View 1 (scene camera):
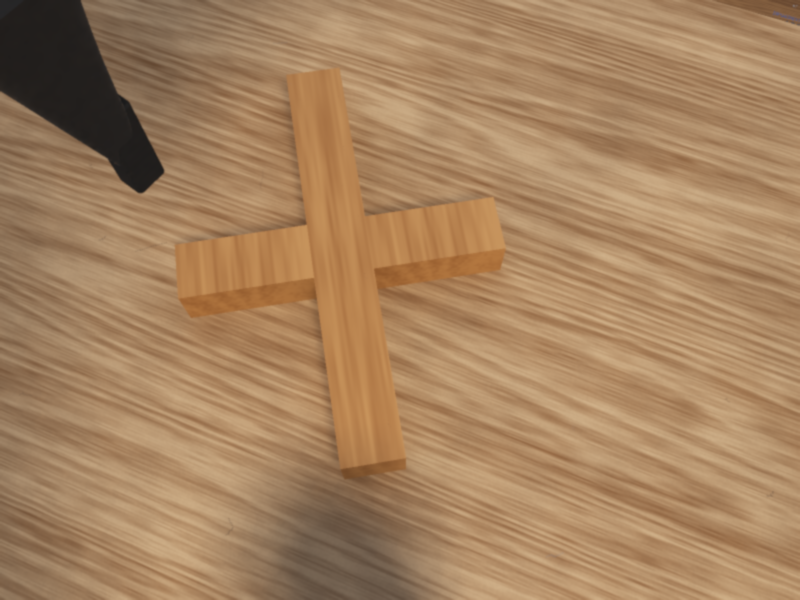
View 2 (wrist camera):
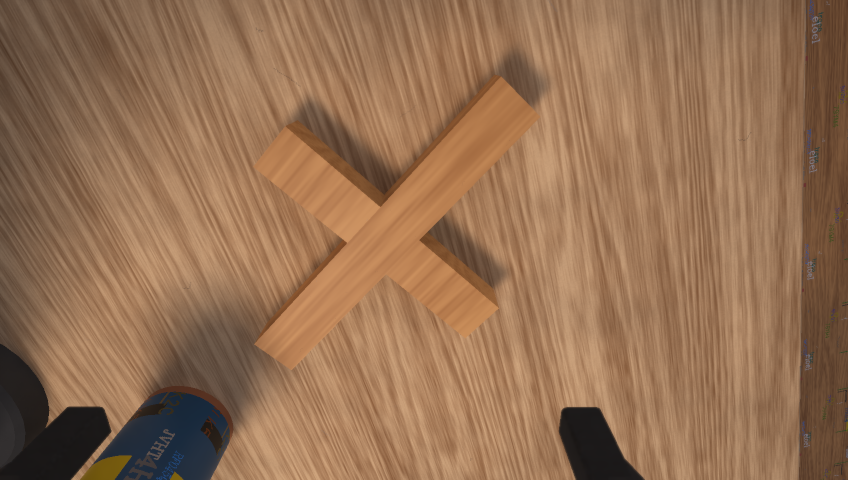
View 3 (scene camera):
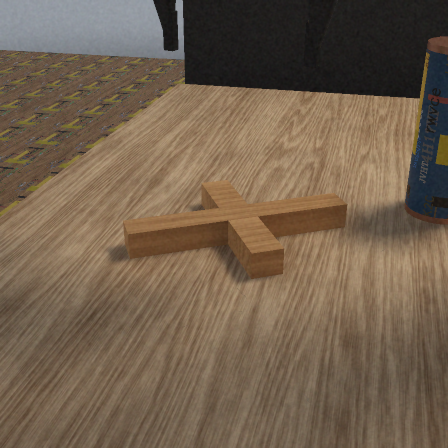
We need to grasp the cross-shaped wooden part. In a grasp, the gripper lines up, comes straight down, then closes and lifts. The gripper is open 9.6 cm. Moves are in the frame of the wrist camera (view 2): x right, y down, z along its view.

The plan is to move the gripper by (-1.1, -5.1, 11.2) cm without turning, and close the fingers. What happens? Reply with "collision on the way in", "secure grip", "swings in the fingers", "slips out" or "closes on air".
secure grip

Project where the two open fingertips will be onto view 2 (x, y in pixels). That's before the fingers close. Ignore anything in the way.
(252, 212) and (463, 212)

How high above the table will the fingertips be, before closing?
1.1 cm
